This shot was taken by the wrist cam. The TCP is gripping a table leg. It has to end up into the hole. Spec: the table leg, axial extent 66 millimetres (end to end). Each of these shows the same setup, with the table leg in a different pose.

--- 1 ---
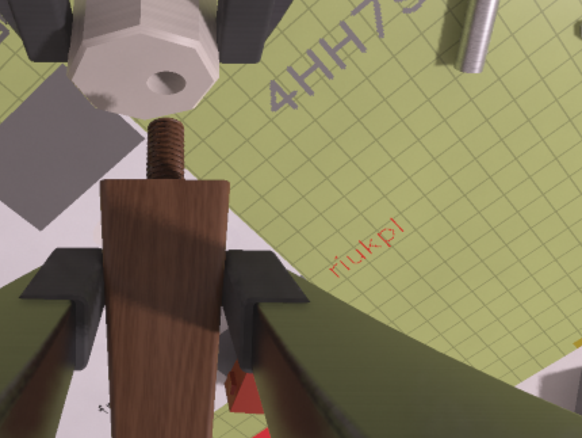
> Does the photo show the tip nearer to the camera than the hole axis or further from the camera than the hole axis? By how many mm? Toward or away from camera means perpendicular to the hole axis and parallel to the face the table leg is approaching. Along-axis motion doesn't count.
0 mm

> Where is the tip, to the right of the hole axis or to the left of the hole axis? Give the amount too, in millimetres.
0 mm
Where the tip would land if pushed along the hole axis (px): (166, 83)
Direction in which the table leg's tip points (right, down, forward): [0.01, -0.88, 0.48]

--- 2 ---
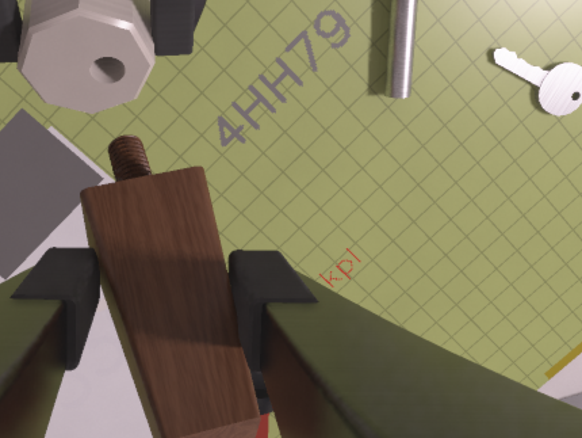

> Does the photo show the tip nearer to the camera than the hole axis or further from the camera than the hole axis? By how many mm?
1 mm nearer

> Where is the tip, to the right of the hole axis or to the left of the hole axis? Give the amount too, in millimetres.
4 mm right
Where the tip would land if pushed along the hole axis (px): (122, 68)
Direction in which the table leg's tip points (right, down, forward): [-0.24, -0.75, 0.61]

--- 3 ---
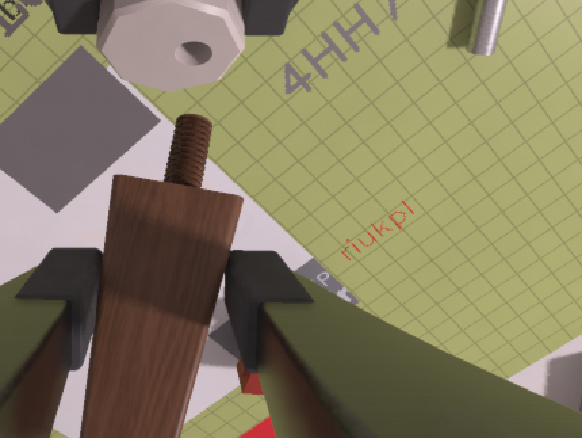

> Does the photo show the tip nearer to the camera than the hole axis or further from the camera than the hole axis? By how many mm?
3 mm nearer

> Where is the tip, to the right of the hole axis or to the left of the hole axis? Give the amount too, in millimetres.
0 mm
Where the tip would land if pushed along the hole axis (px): (193, 44)
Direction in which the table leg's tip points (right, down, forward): [0.19, -0.91, 0.38]

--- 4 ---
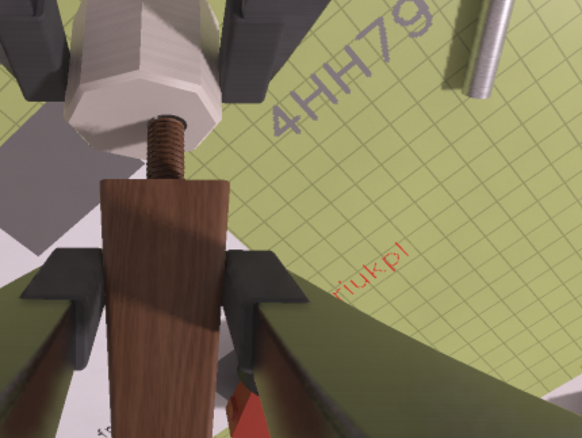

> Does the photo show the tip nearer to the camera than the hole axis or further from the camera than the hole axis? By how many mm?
0 mm

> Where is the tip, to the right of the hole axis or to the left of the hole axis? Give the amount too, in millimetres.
0 mm
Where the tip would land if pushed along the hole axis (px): (165, 126)
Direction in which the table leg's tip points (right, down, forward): [0.01, -0.88, 0.48]

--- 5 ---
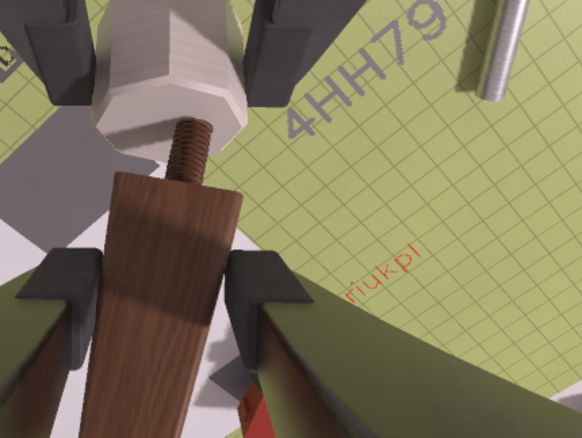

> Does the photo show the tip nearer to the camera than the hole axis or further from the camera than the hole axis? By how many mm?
2 mm nearer

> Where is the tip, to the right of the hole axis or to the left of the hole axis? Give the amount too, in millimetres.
0 mm
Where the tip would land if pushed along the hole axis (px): (194, 124)
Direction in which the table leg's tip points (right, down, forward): [0.19, -0.87, 0.45]

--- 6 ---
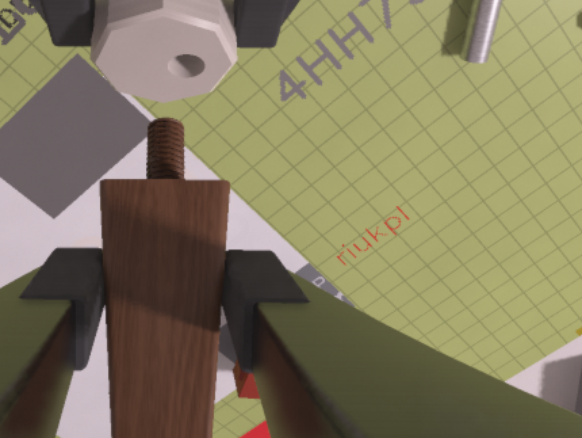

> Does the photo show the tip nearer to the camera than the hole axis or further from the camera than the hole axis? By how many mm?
3 mm nearer

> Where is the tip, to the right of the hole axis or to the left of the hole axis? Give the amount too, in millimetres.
4 mm left
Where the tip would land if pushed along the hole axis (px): (166, 58)
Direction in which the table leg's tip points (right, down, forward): [0.01, -0.88, 0.48]
